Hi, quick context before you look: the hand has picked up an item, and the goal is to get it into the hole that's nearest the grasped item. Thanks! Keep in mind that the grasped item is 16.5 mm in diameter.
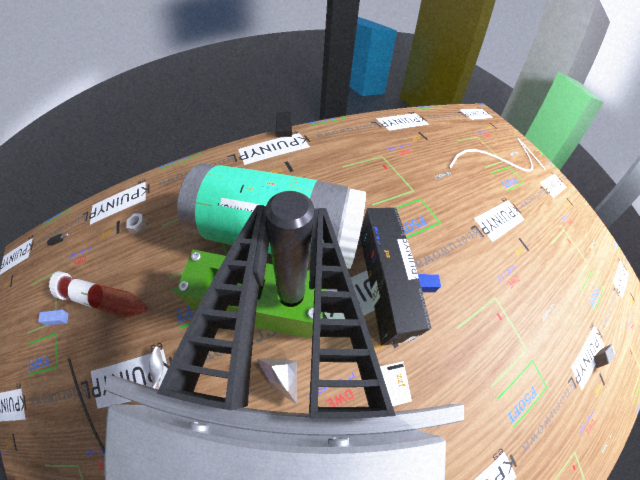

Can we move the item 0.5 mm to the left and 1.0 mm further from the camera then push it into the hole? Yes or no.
No. Tilt the item's upper end 3° further from the camera, pivoting on its tip. Then make that move, and push it straight in.
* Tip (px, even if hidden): (291, 291)
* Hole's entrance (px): (290, 294)
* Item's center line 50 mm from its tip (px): (290, 250)
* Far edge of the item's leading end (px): (290, 281)
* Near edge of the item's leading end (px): (292, 301)
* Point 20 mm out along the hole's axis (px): (289, 281)
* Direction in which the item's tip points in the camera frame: [-0.08, 0.52, 0.85]
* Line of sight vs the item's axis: 20°
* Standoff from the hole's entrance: 7.6 mm
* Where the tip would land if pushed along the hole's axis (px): (291, 295)
